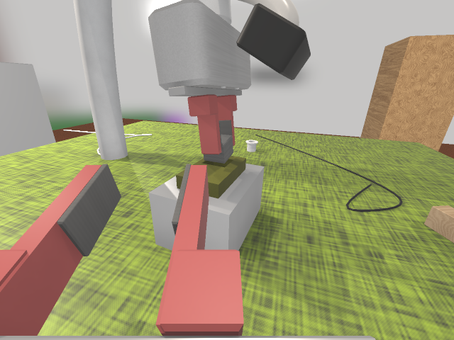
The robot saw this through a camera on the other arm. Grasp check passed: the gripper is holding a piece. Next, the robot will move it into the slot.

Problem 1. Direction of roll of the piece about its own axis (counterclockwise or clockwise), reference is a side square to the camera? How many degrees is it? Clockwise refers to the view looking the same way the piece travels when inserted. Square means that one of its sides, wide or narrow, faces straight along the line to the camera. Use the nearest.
clockwise, 28°

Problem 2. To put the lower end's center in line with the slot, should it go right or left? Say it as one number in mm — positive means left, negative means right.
0.7

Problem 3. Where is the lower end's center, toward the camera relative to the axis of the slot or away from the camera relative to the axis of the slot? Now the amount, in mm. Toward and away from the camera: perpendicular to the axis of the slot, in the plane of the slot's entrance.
Can't tell exactly from this view: probably between 3.0 mm toward and 10.0 mm away. A closer look or another angle would help.

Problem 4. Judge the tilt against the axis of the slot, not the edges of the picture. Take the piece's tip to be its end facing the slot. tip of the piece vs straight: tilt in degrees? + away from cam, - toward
+9°

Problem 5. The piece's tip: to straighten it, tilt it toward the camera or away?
Toward, by 9°.

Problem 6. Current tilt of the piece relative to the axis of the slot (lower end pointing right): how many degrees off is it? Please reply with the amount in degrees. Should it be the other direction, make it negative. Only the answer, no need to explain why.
5

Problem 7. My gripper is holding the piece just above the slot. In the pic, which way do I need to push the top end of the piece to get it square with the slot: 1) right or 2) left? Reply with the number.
1

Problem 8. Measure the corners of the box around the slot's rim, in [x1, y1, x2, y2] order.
[202, 155, 233, 167]

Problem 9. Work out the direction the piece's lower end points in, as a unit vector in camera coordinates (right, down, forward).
[0.07, 0.85, 0.51]

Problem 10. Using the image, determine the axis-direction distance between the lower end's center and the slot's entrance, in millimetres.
5.0 mm

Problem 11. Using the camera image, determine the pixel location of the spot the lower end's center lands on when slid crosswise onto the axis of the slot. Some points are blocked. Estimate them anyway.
(218, 156)

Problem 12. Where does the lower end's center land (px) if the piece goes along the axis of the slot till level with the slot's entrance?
(219, 161)
